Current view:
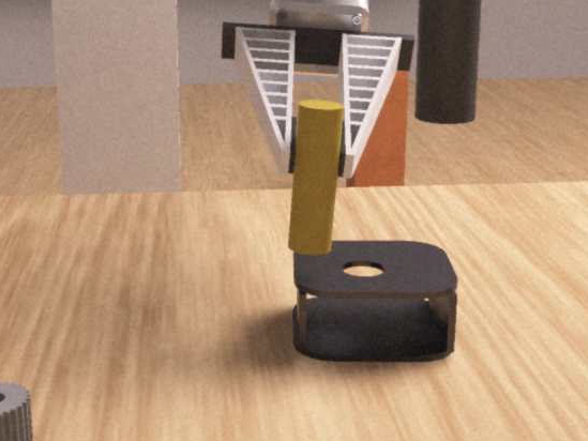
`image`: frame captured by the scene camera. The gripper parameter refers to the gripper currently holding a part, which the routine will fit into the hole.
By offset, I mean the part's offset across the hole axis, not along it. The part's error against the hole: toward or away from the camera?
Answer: Toward
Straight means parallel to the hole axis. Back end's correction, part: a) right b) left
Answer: b
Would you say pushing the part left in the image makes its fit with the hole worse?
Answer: Yes
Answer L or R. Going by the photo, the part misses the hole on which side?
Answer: L
